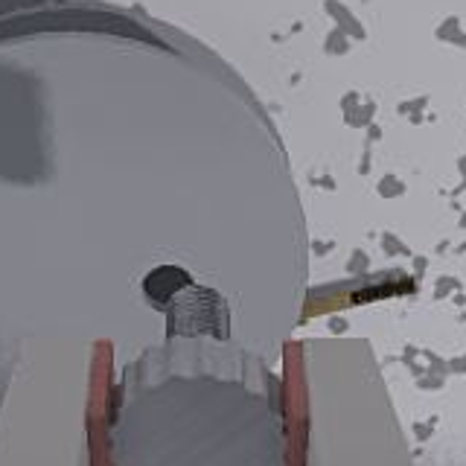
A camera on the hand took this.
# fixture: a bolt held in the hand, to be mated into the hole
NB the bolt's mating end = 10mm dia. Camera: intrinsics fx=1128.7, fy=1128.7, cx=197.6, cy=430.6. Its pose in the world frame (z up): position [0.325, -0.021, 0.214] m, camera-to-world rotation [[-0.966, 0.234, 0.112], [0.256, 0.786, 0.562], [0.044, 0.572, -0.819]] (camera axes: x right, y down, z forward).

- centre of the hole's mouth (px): (168, 289)
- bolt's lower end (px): (198, 310)
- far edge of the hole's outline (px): (170, 313)
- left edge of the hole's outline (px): (141, 291)
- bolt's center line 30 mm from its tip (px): (198, 424)
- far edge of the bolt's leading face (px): (199, 337)
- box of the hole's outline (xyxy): [141, 265, 195, 312]
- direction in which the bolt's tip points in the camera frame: [0.00, -0.59, 0.80]
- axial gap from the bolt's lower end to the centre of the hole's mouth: 37 mm
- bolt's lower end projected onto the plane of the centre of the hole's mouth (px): (189, 213)
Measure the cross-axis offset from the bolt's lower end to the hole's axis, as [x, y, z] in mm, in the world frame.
[7.9, 13.9, 0.0]
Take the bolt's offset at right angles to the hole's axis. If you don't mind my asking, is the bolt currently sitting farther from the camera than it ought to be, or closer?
closer
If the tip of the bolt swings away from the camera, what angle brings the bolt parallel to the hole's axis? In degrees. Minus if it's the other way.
1
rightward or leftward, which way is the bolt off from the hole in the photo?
rightward
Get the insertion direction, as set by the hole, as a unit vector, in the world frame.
[0.00, 0.00, -1.00]
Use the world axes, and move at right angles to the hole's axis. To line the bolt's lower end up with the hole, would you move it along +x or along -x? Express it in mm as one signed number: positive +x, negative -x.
8
